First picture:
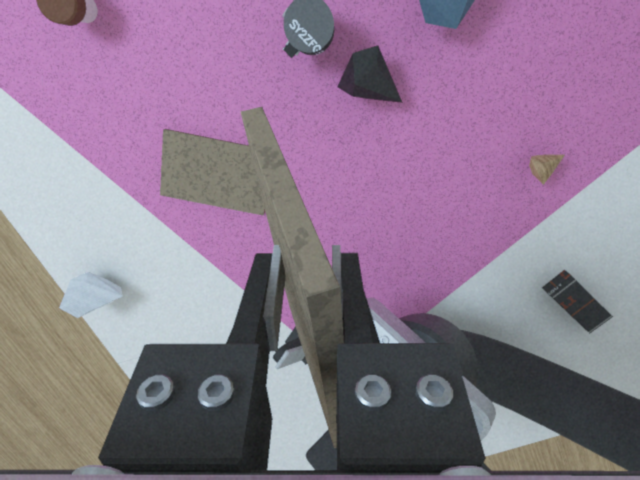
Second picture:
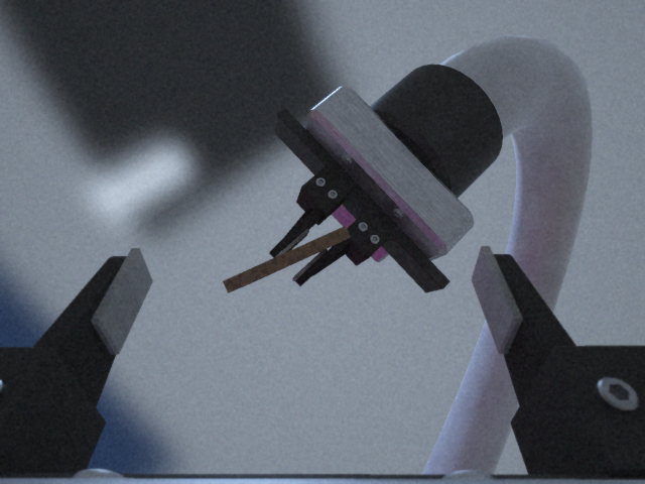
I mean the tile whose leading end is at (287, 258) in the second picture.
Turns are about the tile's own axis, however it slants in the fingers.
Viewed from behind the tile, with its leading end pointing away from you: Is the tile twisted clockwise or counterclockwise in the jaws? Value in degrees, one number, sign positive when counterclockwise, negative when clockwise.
18

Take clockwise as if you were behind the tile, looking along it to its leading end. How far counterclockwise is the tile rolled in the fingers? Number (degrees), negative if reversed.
18

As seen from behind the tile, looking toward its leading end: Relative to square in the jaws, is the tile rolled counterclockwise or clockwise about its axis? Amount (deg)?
counterclockwise, 18°

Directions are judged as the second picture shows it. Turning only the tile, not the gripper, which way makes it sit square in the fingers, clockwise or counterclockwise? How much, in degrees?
counterclockwise, 18°
